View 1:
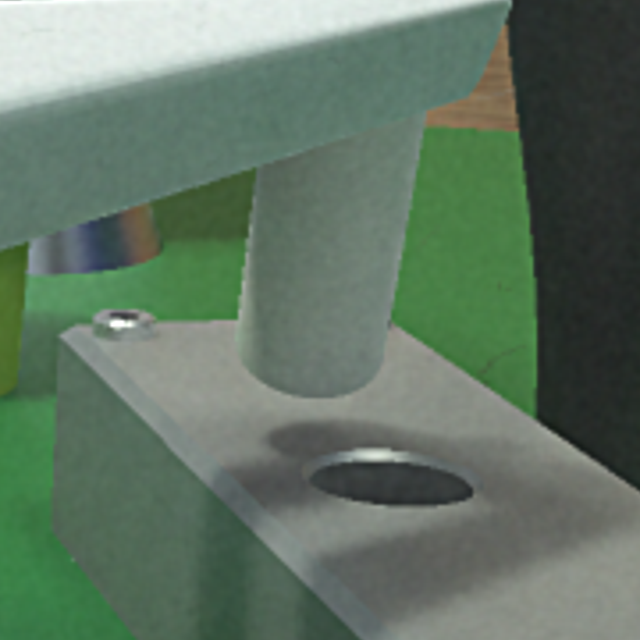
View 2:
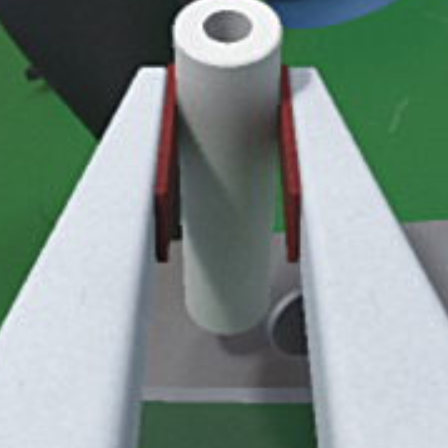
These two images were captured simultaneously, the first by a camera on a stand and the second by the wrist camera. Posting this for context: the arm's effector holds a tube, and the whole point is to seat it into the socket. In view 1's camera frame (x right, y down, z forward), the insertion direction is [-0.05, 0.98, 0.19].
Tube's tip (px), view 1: (309, 345)
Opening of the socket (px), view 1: (391, 477)
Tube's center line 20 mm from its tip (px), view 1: (335, 177)
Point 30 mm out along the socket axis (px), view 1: (413, 144)
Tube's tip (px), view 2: (227, 296)
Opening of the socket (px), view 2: (312, 316)
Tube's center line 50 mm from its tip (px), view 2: (227, 66)
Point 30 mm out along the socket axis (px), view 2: (237, 169)
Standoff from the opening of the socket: 10 mm
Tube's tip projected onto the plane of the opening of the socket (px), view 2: (251, 340)
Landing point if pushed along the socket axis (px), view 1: (303, 447)

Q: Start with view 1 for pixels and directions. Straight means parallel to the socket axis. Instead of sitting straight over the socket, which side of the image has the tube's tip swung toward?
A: Left

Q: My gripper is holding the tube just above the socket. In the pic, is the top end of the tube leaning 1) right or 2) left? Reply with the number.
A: 1

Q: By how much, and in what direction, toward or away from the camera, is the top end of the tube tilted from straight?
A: 28° toward the camera

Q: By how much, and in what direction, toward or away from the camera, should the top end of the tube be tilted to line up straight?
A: 28° away from the camera

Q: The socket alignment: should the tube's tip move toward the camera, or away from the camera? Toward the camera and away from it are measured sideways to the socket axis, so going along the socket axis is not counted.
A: Toward

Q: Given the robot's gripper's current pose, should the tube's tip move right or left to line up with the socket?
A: Right

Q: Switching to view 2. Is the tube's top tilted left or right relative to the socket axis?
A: Right

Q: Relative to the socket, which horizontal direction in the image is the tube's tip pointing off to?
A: Left
